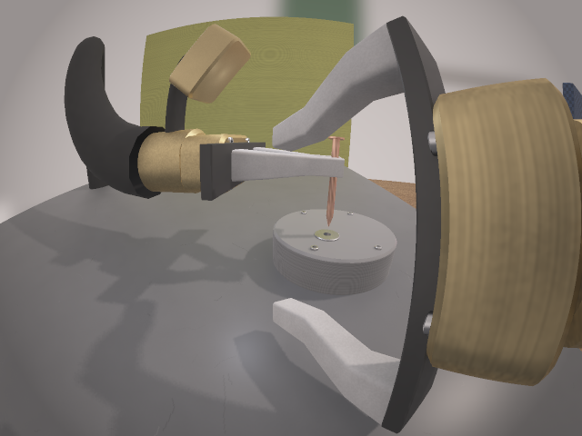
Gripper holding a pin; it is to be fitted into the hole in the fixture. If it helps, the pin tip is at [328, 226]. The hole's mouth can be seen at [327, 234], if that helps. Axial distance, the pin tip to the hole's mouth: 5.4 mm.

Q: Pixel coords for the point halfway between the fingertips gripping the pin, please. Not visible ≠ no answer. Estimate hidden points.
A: [341, 166]
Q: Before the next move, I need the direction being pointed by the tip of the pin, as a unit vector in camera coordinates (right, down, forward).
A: [-0.06, 0.97, 0.25]
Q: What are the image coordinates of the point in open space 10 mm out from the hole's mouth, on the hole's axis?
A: [328, 219]
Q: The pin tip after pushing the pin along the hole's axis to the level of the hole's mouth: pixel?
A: [327, 233]
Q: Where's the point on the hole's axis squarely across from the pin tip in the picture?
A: [328, 226]
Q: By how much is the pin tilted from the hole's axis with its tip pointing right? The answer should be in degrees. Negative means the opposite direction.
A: 0
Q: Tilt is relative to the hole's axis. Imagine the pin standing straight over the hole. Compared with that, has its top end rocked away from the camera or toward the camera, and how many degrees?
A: Away from the camera, 6 degrees.
